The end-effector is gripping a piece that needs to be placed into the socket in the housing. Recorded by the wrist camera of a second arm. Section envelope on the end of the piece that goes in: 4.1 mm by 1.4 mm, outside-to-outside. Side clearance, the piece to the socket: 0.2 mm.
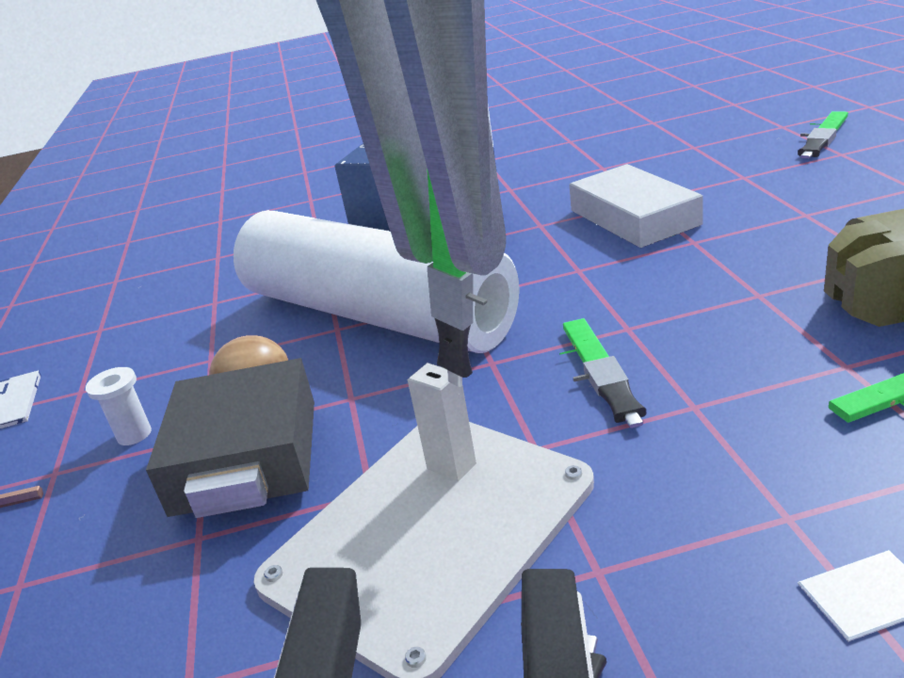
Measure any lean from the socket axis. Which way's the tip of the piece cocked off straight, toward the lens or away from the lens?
Away

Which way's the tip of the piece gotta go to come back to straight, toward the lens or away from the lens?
Toward

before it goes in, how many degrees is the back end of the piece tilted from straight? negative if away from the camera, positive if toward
+6°

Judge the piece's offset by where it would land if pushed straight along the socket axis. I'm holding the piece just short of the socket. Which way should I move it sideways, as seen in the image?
Left.

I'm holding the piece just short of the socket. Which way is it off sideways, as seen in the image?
Right.

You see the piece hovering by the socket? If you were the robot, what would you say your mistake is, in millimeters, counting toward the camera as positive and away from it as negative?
+9.6 mm

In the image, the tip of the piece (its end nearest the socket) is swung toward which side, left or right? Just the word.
left
